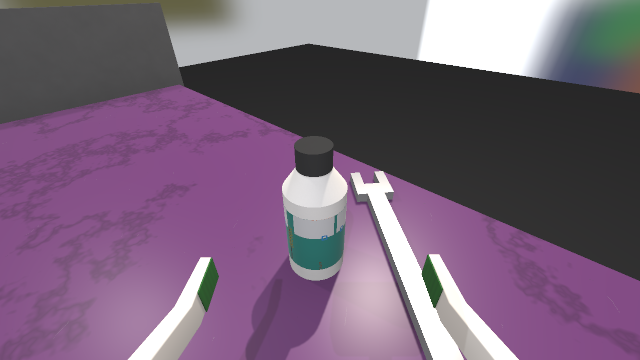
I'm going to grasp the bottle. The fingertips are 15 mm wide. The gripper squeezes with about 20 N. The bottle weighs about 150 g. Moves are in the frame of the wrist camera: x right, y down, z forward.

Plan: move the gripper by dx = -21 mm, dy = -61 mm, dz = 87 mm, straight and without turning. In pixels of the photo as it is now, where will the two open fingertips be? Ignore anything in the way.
[230, 155] and [355, 154]

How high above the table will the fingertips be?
103 mm

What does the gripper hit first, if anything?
Nothing

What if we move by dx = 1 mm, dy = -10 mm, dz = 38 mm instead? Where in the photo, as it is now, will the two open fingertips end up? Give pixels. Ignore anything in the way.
[240, 231] and [402, 228]

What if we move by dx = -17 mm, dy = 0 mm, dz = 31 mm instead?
[206, 250] and [375, 248]

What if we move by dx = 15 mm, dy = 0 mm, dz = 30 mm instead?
[260, 250] and [430, 248]

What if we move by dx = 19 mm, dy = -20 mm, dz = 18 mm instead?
[262, 219] and [445, 217]
